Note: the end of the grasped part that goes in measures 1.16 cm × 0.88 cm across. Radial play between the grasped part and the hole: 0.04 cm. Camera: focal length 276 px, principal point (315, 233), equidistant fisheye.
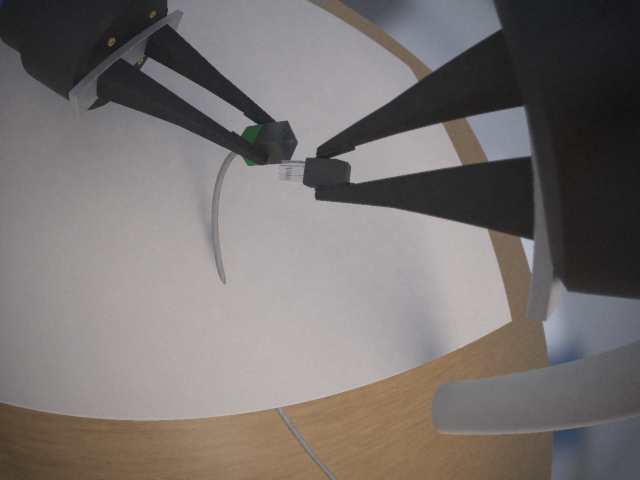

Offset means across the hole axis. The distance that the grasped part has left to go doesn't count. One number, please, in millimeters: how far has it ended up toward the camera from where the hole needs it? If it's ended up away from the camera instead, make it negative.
+9.7 mm

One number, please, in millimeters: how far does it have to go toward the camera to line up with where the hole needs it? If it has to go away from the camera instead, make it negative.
-9.7 mm

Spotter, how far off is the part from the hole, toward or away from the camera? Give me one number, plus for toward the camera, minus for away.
+9.7 mm

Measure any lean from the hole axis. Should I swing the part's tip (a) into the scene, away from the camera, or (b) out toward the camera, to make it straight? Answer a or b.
a

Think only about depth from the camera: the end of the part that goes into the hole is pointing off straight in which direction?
Toward the camera

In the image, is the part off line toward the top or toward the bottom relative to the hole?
Toward the bottom

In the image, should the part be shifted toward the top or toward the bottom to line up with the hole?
Toward the top

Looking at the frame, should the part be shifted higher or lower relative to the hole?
Higher

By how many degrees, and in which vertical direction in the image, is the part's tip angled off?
5.0° up

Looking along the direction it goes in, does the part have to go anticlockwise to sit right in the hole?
No
